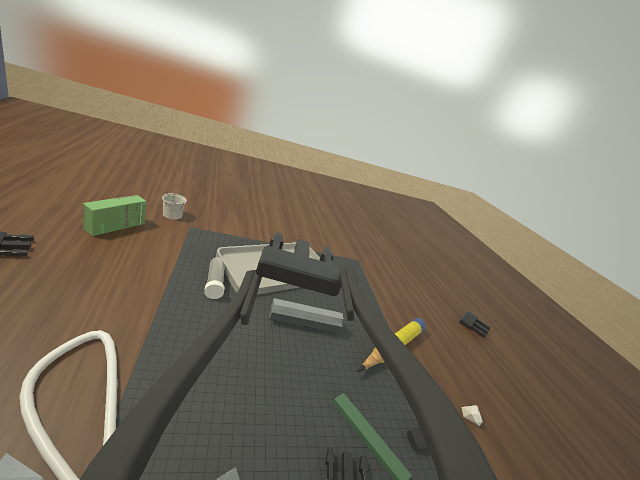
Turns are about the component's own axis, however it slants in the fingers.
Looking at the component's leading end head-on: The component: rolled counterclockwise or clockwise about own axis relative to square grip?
counterclockwise

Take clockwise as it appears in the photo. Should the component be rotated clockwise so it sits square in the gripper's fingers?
no
